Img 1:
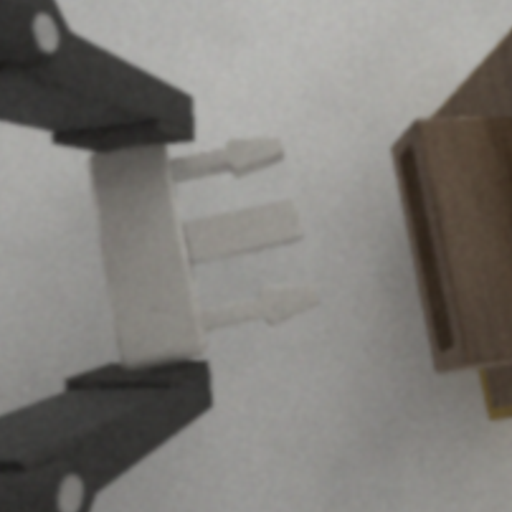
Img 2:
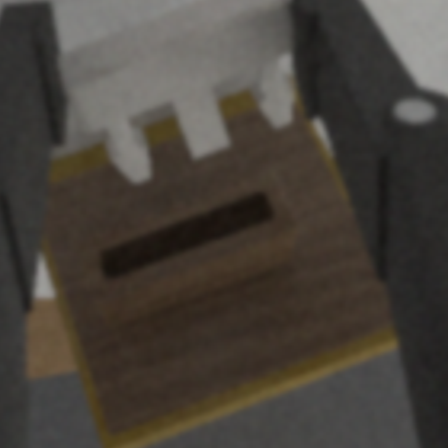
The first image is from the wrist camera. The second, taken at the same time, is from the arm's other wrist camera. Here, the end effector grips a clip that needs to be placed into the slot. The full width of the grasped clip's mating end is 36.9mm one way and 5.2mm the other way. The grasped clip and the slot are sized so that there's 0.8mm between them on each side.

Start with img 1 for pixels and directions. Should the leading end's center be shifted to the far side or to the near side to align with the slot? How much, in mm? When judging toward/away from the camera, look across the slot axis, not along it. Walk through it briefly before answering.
Img 1: leading end at (299, 219), slot at (425, 245)
Img 2: leading end at (208, 142), slot at (186, 235)
Let g be the gap along the axis, d the offset away from img 1's camera, and s the offset downward in img 1
s ≈ -6.4 mm
In img 1 it looks 23.2 mm out along the axis: 0.9 g + 0.43 d + 0.01 s = 23.2
In img 2 it looks 17.0 mm out along the axis: 0.3 g + 0.95 d + 0.05 s = 17.0
Solving: g = 20.2 mm, d = 11.9 mm
Final answer: near side, 11.9 mm

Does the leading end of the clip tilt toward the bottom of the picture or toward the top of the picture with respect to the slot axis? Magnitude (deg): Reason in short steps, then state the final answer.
Leading end at (299, 219)
30 mm back along its center line: (141, 254)
If it were straight, that would be at (136, 230)
The difference has a component of 24.0 px toward the bottom of the picture
At about 5.53 px/mm, that's 24.0 / 5.53 = 4.3 mm
Its rear end leans asin(4.3 / 30) = 8° that way, so its leading end points toward the top of the picture
Final answer: up, 8 degrees

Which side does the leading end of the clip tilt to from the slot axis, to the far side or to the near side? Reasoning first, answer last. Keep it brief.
If it were straight, the clip would be seen about 74° from end-on
It's seen about 84° from end-on
Its rear end leans 84 - 74 = 10° to the far side, so its leading end points to the near side
Final answer: near side

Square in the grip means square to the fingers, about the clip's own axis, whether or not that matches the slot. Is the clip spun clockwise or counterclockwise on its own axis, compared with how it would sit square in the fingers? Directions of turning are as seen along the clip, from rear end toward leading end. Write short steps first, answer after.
Across its leading end, its midline runs from (279, 140) to (319, 304)
Square in the fingers, that would run from (280, 135) to (318, 305)
So it's rolled about 13° counterclockwise
Final answer: counterclockwise
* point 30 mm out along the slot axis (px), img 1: (264, 258)
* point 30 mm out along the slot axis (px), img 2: (178, 185)
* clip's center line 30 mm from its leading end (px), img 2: (175, 50)
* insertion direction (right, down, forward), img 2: [0.12, 0.49, 0.87]
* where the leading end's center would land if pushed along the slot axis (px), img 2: (210, 179)
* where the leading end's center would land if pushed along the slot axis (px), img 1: (396, 213)

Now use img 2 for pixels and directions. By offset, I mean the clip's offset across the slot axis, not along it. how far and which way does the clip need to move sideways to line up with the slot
6.3 mm left

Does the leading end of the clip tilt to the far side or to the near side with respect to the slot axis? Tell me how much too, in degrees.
near side, 11 degrees
